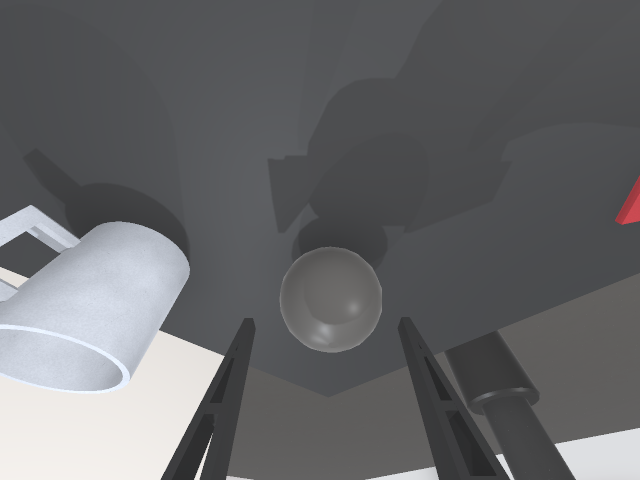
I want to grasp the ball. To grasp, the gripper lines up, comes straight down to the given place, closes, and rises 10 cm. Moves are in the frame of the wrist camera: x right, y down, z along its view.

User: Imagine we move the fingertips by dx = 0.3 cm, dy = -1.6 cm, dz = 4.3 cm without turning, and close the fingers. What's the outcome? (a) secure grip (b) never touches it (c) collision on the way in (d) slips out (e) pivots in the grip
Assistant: a

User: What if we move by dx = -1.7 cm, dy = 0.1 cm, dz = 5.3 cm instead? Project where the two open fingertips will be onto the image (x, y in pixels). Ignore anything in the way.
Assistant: (250, 300) and (353, 300)

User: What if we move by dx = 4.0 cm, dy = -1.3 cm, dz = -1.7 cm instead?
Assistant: (330, 308) and (495, 307)
